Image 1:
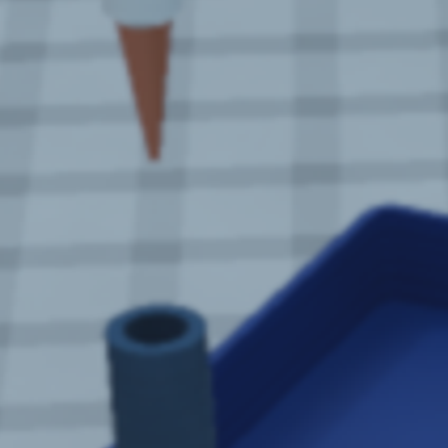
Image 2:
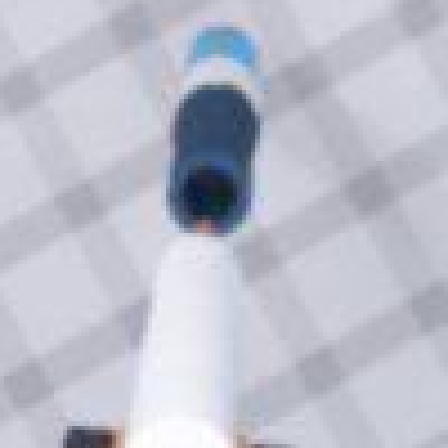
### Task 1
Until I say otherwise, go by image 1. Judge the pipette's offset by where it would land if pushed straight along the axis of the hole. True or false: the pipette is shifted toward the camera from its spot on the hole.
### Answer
False
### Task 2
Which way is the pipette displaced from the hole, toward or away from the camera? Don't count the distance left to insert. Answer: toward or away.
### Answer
away
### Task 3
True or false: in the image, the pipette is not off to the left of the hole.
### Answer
True
